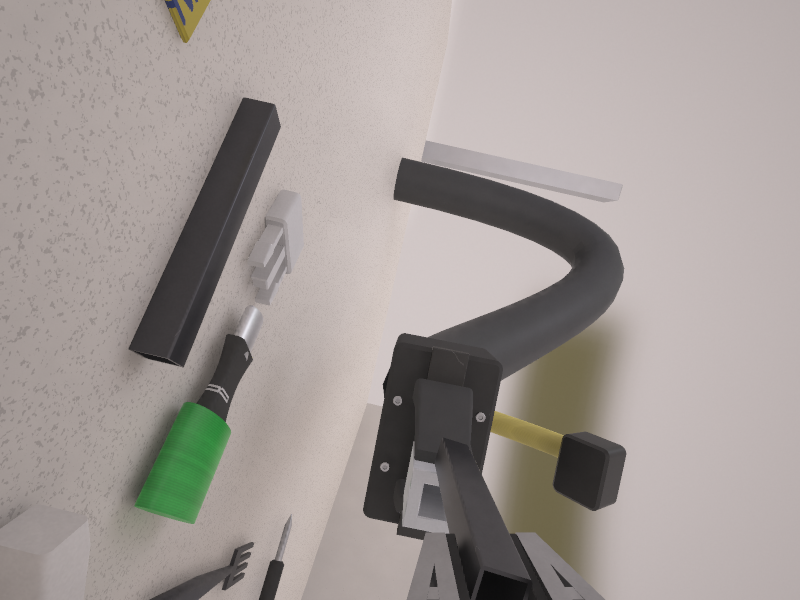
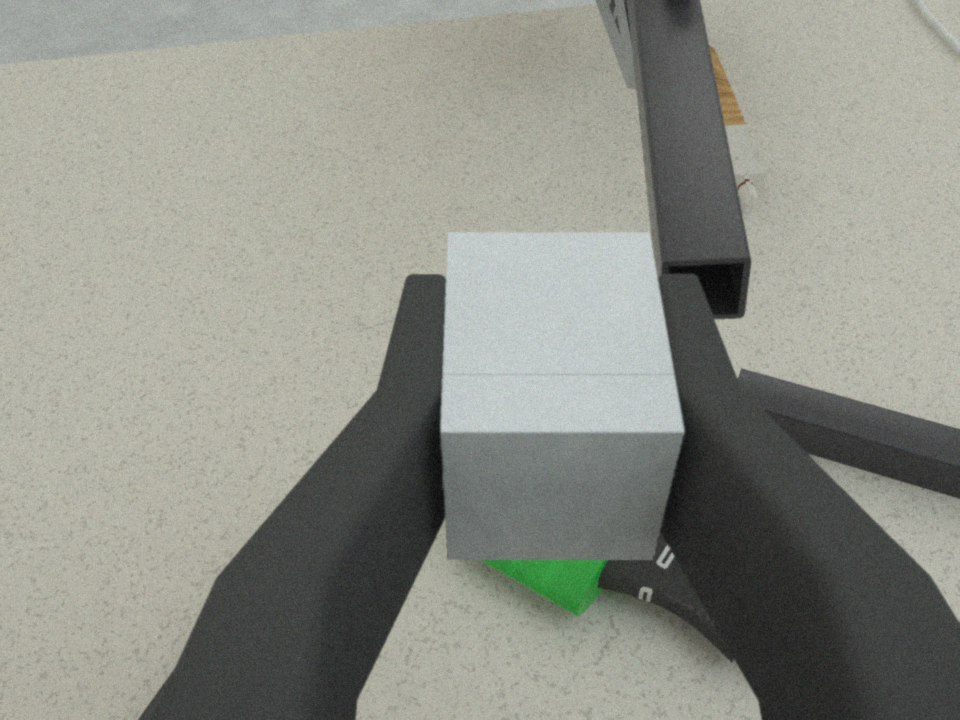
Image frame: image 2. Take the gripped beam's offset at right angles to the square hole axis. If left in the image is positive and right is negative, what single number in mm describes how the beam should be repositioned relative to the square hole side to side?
+18.5 mm
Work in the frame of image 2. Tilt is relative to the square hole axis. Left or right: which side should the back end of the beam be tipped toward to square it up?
Left
